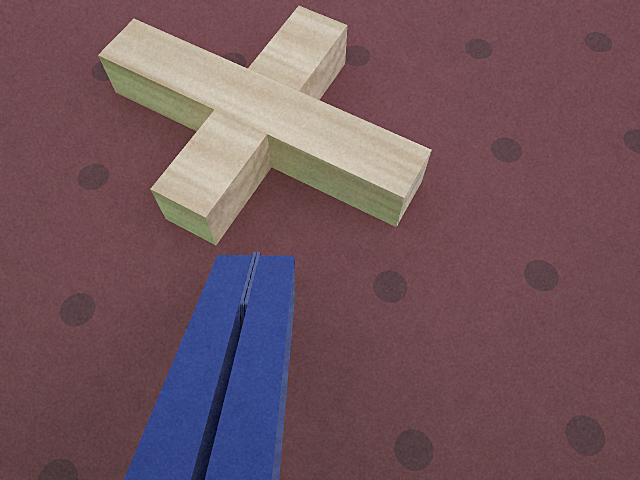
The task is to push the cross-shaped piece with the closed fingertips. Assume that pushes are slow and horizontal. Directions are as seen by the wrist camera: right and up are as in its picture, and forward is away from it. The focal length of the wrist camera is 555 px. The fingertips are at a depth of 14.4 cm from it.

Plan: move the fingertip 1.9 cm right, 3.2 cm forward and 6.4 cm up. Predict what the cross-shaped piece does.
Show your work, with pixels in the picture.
The push goes from (257, 272) to (329, 64).
In the picture, it goes mostly up.
The center of mass is at (259, 118). Projected to the push's height, it's at (259, 113).
The push's line passes right of the center of mass.
Pushing up, right of the center of mass, turns it counterclockwise.
Answer: It slides, and turns counterclockwise by about 40° (seen from above).
